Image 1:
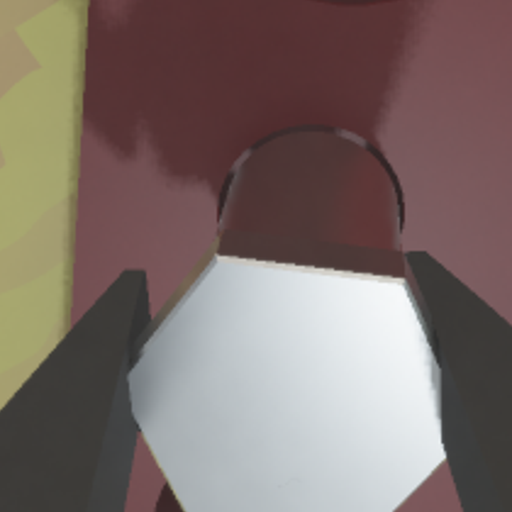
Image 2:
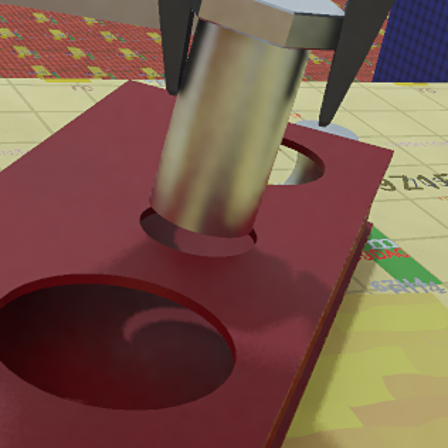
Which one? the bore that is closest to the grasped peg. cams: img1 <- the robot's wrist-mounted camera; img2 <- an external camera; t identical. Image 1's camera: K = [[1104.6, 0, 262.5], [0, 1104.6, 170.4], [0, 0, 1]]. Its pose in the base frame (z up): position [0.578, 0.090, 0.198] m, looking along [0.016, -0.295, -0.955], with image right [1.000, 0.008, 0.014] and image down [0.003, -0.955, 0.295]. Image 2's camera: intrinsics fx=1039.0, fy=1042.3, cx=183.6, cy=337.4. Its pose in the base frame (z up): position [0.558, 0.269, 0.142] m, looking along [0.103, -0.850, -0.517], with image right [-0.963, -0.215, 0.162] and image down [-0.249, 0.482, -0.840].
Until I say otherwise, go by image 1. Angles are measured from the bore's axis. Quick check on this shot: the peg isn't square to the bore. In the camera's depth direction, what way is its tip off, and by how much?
Toward the camera, 2°
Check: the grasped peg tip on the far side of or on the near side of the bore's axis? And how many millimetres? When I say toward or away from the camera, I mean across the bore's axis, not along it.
2.3 mm to the near side
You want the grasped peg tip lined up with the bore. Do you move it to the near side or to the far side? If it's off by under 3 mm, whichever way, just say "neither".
neither
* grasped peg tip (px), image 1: [311, 212]
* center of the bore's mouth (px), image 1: [311, 215]
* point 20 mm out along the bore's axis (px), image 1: [318, 261]
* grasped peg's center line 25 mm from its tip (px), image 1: [304, 284]
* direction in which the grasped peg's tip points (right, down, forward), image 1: [0.08, -0.35, 0.93]
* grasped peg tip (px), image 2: [201, 212]
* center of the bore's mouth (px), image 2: [198, 228]
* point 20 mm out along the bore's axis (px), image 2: [212, 154]
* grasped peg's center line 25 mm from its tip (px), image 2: [229, 118]
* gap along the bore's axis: 5.4 mm
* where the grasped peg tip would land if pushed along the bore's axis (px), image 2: [197, 231]
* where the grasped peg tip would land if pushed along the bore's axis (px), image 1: [309, 201]
